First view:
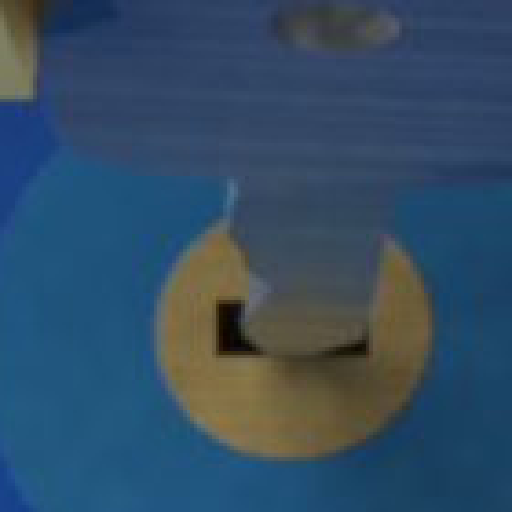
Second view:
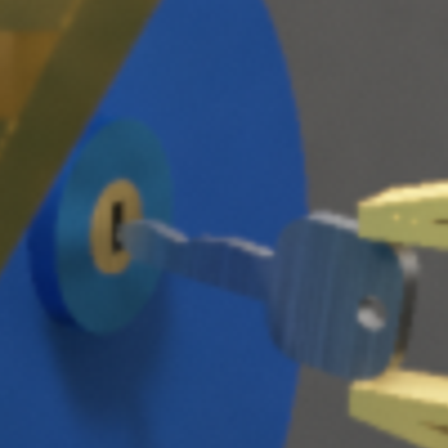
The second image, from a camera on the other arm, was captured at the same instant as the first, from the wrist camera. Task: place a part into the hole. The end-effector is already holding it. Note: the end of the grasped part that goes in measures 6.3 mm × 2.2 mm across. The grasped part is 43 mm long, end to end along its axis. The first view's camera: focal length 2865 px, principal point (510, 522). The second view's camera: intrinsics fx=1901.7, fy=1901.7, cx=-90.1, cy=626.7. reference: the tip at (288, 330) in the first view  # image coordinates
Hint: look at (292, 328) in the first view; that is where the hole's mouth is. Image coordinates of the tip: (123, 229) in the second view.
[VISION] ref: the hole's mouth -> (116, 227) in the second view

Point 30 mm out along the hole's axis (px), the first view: (230, 10)
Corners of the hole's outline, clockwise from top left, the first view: (216, 300), (369, 300), (368, 356), (214, 356)
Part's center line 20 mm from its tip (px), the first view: (307, 182)
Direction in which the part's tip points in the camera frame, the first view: [-0.11, 0.21, 0.97]
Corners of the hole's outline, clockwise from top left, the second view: (110, 204), (122, 199), (122, 250), (111, 255)
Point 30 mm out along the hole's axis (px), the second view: (320, 255)
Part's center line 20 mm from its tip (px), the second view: (247, 268)
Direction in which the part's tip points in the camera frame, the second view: [-0.71, -0.37, 0.60]
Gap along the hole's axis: 1.5 mm
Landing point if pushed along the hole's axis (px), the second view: (113, 228)
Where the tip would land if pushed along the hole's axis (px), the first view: (291, 343)
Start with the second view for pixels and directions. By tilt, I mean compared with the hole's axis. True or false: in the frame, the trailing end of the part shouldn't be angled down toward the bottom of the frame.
True
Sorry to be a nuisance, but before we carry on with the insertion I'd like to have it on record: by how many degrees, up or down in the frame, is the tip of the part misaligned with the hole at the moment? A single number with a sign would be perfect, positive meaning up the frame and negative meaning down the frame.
+8°
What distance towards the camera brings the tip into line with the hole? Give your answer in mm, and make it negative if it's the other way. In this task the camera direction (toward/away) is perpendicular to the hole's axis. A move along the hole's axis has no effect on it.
-0.7
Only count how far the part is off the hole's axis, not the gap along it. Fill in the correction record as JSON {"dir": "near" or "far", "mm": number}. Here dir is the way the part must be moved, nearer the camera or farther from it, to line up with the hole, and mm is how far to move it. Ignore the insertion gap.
{"dir": "far", "mm": 0.7}
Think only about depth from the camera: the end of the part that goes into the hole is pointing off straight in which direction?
Away from the camera
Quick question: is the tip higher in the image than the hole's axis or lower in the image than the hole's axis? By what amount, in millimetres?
0.2 mm lower
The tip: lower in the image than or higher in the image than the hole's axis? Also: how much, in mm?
0.2 mm lower
